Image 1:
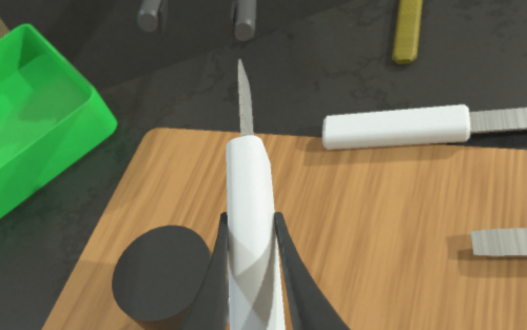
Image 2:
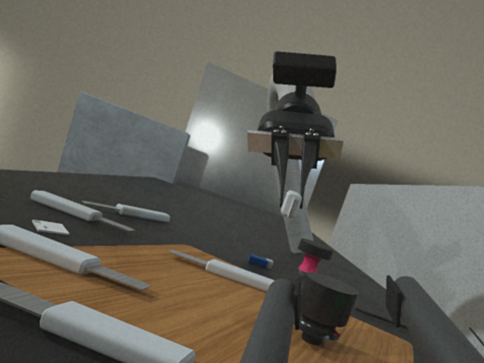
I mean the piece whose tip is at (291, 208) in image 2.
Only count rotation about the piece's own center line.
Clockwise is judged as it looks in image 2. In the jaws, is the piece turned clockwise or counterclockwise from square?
clockwise
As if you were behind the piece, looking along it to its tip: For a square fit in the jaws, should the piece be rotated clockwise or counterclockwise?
clockwise
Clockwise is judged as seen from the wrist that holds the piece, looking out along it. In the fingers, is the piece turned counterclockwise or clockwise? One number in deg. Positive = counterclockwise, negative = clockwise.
+16
